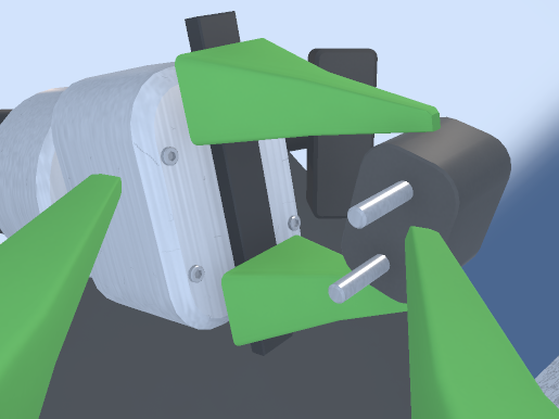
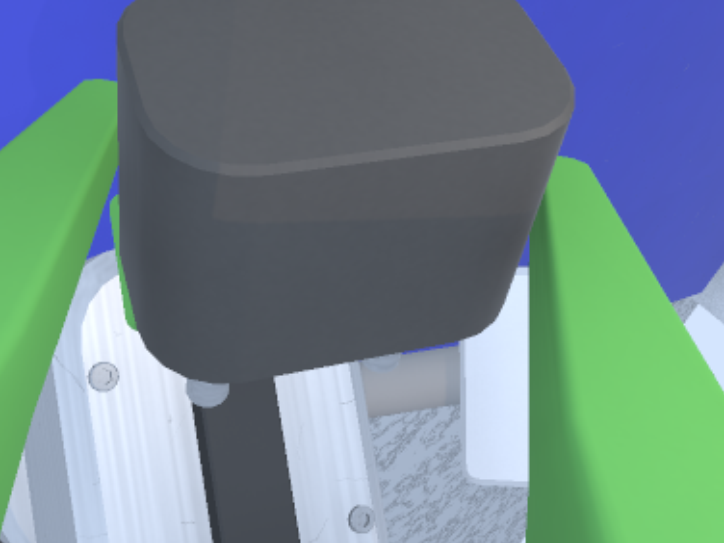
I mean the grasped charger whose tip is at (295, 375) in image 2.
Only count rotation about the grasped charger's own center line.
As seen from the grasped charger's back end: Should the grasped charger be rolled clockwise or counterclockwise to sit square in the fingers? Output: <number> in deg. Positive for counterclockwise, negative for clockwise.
-24
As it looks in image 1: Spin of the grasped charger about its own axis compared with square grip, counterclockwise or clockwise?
clockwise
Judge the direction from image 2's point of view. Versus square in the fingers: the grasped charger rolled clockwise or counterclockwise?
counterclockwise
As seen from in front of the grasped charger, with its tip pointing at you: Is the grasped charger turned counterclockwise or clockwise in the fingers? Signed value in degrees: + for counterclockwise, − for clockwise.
-24
